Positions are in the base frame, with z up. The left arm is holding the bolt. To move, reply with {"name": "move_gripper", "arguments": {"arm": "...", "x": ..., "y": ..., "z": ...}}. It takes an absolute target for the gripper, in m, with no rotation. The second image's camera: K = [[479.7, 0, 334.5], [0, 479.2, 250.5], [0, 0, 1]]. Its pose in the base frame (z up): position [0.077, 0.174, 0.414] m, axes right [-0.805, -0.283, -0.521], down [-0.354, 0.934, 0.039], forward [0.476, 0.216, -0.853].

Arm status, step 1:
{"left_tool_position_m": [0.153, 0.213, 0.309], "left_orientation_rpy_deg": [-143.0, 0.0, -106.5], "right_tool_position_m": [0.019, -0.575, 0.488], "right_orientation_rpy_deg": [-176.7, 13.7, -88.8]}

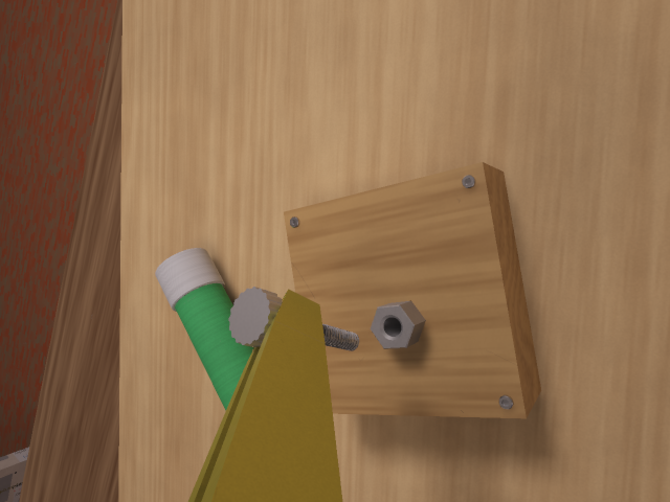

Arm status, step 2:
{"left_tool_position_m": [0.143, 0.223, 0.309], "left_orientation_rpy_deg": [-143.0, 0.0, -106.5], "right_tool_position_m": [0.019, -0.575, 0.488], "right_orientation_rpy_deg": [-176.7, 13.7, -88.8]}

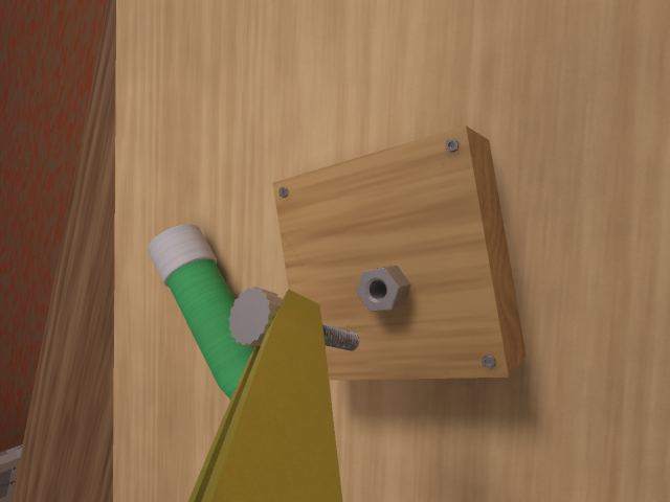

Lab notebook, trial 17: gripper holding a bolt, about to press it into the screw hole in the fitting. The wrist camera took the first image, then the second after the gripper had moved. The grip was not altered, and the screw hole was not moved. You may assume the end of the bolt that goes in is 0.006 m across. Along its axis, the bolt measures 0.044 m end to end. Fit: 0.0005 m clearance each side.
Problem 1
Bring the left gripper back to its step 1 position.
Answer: {"name": "move_gripper", "arguments": {"arm": "left", "x": 0.153, "y": 0.213, "z": 0.309}}
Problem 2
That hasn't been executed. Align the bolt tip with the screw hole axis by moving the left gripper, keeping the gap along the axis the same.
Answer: {"name": "move_gripper", "arguments": {"arm": "left", "x": 0.151, "y": 0.211, "z": 0.309}}
